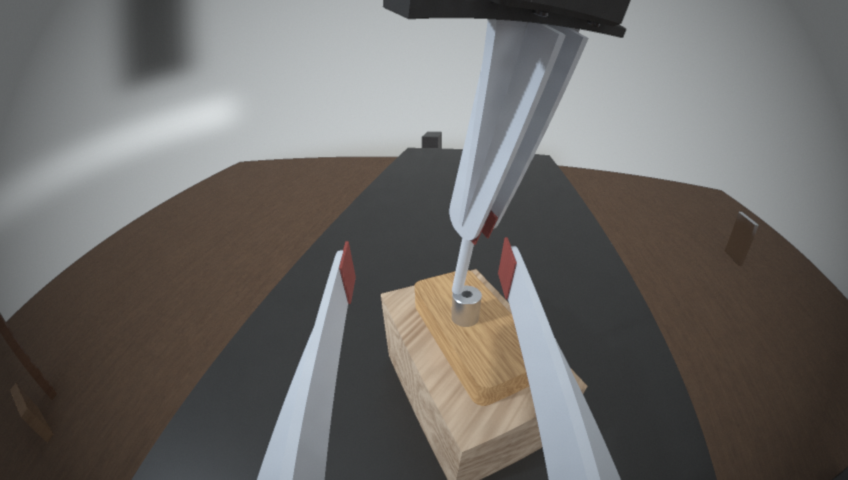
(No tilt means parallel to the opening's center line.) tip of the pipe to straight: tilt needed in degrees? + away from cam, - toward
-9°
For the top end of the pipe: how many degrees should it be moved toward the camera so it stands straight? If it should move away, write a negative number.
-9°
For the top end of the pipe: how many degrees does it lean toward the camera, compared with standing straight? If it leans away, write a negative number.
+9°
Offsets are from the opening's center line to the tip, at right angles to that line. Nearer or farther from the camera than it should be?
farther
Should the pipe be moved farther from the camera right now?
No
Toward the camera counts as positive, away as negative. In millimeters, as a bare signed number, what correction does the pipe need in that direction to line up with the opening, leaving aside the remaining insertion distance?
2.6
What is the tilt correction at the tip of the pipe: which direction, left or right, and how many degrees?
Right, 7°
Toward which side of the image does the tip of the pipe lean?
Left
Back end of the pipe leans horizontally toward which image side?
Right
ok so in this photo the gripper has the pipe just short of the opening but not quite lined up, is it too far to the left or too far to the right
too far to the left
